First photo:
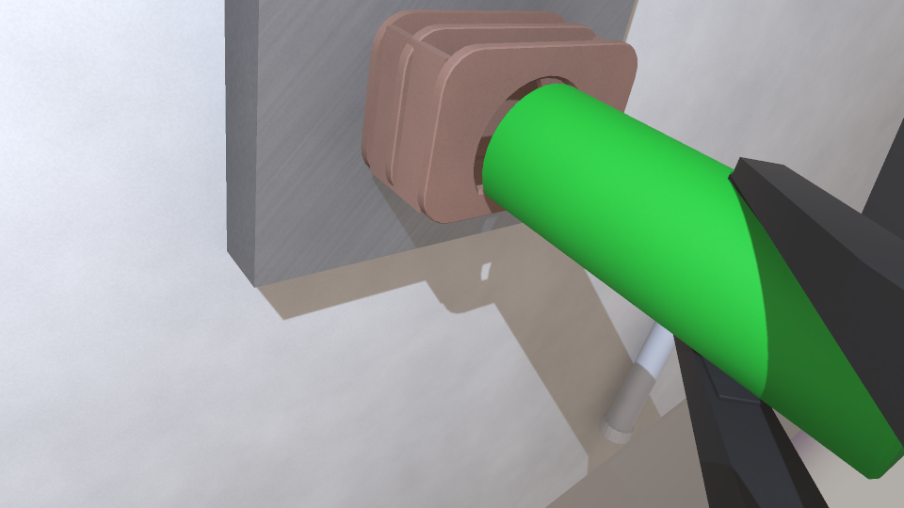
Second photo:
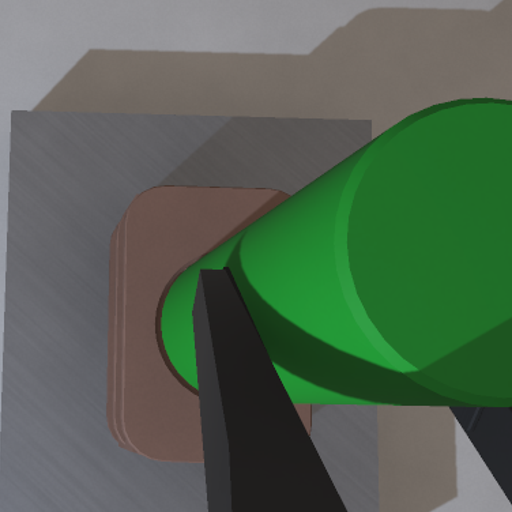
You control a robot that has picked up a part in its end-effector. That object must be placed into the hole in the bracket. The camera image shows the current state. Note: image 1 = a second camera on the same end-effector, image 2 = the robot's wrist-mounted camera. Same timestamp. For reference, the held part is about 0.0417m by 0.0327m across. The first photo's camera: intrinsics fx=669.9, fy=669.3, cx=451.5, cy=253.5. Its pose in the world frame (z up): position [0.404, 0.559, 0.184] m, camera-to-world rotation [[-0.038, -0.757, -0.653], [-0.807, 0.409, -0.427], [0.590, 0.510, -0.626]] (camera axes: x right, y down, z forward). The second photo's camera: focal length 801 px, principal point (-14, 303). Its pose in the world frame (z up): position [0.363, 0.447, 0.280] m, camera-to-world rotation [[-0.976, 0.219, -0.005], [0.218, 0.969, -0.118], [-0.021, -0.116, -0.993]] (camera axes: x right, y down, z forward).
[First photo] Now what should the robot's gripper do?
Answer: It's lined up and straight, so slide it straight in.
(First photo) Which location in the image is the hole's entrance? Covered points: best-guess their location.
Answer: (531, 147)
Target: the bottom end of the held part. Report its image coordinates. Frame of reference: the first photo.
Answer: (534, 149)
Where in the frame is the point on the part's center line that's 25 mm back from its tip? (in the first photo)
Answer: (595, 187)
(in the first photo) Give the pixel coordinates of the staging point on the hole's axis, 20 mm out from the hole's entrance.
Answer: (579, 176)
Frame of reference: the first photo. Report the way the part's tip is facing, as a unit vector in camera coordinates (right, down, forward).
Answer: [-0.59, -0.52, 0.62]
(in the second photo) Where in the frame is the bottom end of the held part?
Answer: (236, 326)
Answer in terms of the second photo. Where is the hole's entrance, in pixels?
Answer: (234, 326)
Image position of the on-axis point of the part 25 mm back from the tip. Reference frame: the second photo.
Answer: (266, 317)
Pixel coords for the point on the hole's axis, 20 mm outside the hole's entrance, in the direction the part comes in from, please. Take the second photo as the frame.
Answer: (257, 319)
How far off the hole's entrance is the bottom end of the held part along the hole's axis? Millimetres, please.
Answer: 1.4 mm
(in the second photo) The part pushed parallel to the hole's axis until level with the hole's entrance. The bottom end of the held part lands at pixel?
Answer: (234, 326)
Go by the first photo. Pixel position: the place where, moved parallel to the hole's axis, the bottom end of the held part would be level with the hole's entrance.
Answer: (531, 147)
